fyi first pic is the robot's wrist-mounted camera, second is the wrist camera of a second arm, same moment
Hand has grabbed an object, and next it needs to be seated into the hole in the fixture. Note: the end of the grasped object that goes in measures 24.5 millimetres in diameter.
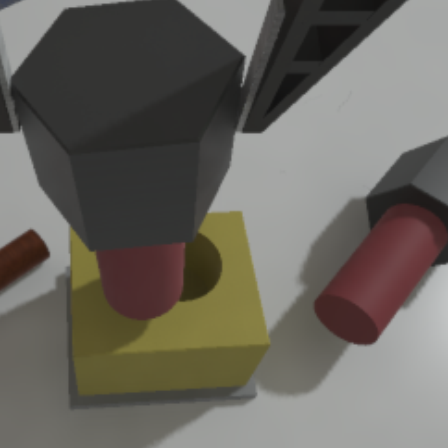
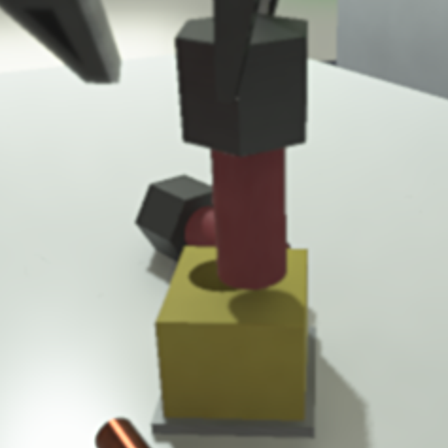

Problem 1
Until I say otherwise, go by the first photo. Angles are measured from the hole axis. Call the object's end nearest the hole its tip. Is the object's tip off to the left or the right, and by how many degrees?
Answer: The right, 4.6°
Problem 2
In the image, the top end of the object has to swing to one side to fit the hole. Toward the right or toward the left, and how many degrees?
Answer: Toward the right, 4.6°
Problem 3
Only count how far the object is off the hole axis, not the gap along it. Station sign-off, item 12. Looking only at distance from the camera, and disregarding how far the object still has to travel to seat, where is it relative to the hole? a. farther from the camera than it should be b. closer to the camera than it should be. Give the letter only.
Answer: b
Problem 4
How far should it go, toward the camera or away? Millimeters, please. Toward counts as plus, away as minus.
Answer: -14.0 mm
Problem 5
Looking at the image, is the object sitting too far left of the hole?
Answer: Yes
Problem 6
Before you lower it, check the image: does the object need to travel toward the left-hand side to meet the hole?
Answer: No
